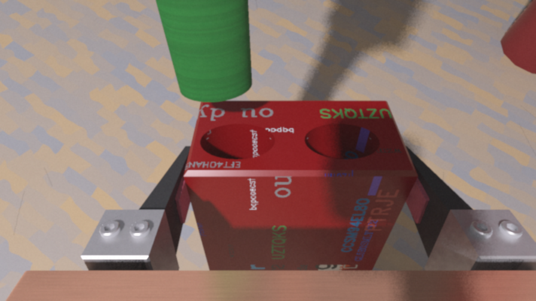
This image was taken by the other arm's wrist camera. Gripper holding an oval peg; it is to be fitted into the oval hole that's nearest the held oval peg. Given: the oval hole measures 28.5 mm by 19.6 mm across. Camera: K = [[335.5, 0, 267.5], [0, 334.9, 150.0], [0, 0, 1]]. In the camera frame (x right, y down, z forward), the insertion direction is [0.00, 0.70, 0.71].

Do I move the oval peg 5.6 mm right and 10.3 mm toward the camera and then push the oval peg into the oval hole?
Not yet. Swing the oval peg's back end 6° away from the camera, pivoting on its tip. Twist it 9° clockwise, as seen from its back end. Then make that move, and push it straight in.
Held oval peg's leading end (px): (216, 85)
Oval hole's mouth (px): (237, 140)
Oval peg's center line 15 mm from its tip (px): (210, 49)
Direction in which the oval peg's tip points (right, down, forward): [0.00, 0.63, 0.78]
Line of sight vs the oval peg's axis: 50°
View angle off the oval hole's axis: 47°
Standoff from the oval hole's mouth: 18.5 mm
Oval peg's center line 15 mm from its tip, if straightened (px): (211, 47)
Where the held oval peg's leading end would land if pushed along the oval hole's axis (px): (221, 124)
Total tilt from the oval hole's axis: 6°
